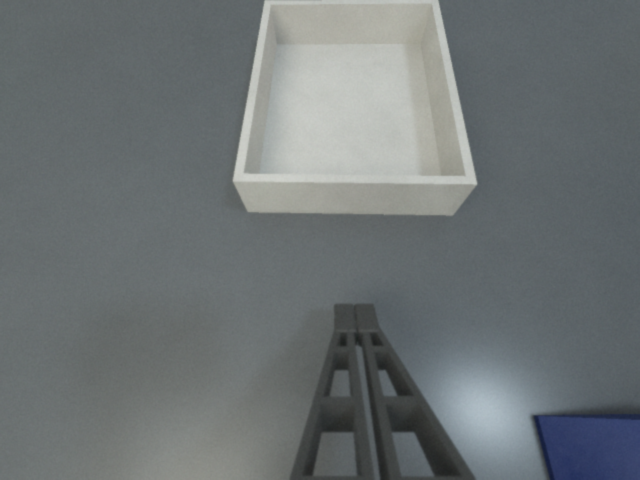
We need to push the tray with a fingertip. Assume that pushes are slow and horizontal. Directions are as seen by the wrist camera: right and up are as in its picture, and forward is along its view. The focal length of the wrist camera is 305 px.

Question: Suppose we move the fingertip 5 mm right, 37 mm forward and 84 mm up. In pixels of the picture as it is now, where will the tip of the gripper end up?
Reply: (355, 126)

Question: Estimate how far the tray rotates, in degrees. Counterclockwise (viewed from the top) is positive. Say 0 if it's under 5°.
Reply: 0

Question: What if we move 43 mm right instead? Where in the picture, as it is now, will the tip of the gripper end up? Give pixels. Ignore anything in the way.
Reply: (466, 310)

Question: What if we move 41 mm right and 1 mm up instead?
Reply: (462, 309)

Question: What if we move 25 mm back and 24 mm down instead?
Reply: (362, 413)

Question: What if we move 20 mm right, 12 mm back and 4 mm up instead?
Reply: (416, 308)

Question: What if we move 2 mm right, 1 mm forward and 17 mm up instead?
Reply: (358, 266)
